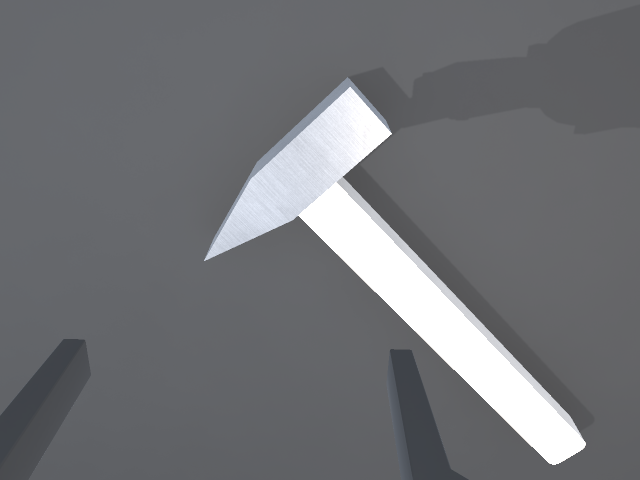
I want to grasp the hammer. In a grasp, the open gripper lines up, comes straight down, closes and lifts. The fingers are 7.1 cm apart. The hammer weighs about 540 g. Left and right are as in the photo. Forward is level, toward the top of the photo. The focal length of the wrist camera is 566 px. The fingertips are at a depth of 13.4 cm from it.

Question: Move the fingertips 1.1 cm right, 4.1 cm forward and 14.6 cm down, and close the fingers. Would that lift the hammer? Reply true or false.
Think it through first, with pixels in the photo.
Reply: Open fingertips: [223, 83] and [384, 88]
Their height above the table: 1.2 cm
Way in: clear.
The fingers overlap it by 1.5 cm from their tips.
They only catch its edge, so the first finger pushes it aside.
Answer: false

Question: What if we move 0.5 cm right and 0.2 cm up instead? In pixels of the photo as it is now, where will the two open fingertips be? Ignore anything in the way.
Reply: [105, 363] and [409, 373]

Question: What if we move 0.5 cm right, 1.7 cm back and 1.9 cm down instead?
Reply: [141, 367] and [395, 375]

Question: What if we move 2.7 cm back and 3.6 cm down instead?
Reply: [146, 360] and [372, 367]

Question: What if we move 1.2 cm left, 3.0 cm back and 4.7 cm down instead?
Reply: [122, 347] and [334, 354]

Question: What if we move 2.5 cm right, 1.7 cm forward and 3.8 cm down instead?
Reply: [215, 228] and [463, 236]

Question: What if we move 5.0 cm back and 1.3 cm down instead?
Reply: [133, 470] and [375, 477]

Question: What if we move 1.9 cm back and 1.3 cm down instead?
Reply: [118, 387] and [379, 395]
